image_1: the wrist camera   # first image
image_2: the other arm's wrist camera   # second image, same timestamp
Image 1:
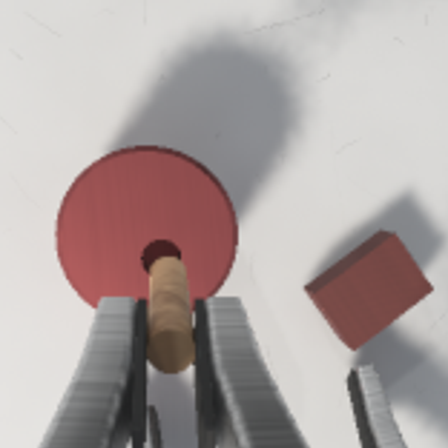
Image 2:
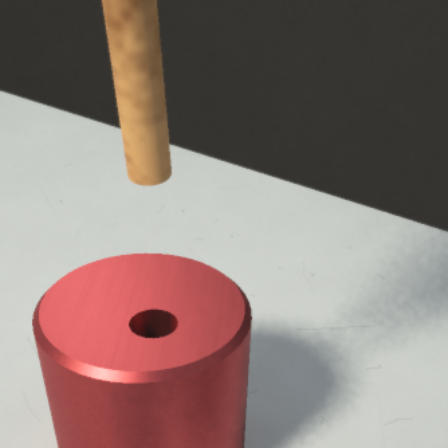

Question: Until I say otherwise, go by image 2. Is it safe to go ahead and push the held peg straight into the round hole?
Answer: No. Swing the held peg's back end 3 degrees right and 8 degrees to the far side, pivoting on its tip. Shift the held peg 1.1 mm left. Then slide it straight in.
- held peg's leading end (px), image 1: (168, 273)
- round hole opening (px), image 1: (161, 258)
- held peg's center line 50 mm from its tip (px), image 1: (171, 348)
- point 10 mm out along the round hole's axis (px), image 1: (162, 262)
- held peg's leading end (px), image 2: (149, 173)
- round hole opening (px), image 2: (153, 323)
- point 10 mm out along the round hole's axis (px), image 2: (151, 286)
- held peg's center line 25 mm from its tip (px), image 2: (133, 35)
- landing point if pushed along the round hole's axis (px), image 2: (158, 323)
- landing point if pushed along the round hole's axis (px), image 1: (165, 258)

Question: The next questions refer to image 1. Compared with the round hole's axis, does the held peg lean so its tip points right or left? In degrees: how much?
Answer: right, 1 degree

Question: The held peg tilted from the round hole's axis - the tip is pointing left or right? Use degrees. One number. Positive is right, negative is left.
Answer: 1
